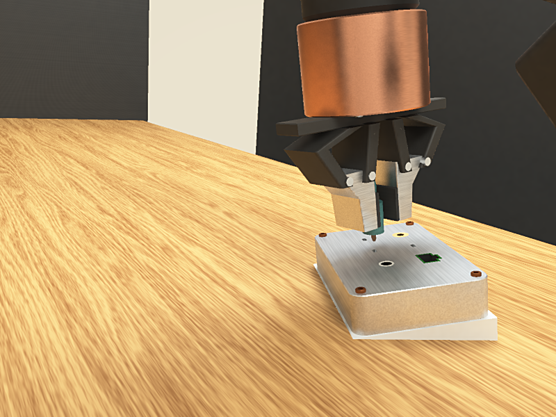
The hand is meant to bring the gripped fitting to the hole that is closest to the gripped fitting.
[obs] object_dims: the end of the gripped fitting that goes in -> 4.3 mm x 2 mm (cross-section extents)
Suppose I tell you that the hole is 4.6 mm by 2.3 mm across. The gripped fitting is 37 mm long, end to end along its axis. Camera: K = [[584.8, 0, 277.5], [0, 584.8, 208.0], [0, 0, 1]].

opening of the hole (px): [374, 250]
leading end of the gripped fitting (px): [373, 240]
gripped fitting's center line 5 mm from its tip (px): [373, 231]
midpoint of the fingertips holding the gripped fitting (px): [374, 221]
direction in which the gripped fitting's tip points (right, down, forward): [0.10, 0.97, 0.24]
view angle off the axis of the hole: 71 degrees
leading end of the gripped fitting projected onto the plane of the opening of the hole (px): [374, 250]
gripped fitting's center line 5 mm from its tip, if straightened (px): [373, 231]
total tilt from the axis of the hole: 0 degrees
